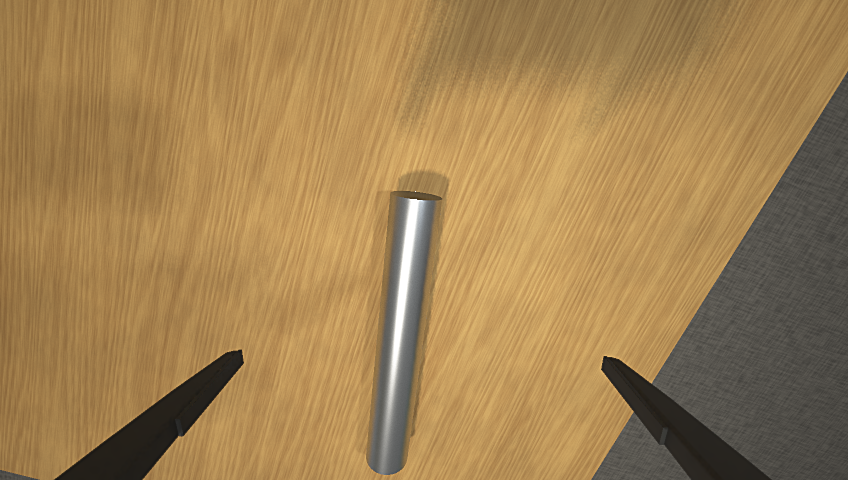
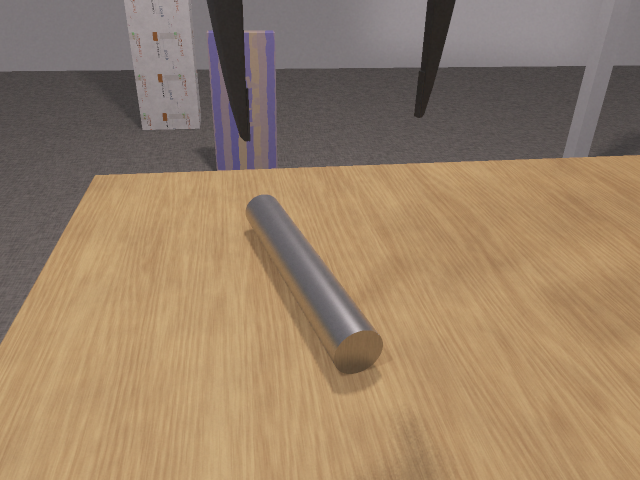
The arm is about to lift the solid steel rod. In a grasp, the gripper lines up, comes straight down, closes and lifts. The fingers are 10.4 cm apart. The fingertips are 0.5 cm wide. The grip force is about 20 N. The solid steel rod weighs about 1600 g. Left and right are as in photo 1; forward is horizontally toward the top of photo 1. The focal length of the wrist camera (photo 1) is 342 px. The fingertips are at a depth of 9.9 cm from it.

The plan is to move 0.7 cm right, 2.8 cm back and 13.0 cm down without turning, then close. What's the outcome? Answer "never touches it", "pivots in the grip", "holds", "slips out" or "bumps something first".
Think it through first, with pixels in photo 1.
Open fingertips: (357, 277) and (510, 279)
Their height above the table: 2.7 cm
Way in: clear.
The fingers overlap it by 0.8 cm from their tips.
They meet a corner or a slope.
That's too steep for friction to hold.
Answer: slips out

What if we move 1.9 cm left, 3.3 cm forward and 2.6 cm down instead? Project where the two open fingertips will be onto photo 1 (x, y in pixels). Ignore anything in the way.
(213, 225) and (520, 231)

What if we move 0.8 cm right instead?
(271, 356) and (630, 362)

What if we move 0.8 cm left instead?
(216, 356) and (574, 362)

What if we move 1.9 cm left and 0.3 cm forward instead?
(177, 345) and (538, 352)

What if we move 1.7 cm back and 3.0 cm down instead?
(289, 349) and (557, 353)

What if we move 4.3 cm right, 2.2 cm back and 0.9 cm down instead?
(396, 397) and (709, 402)
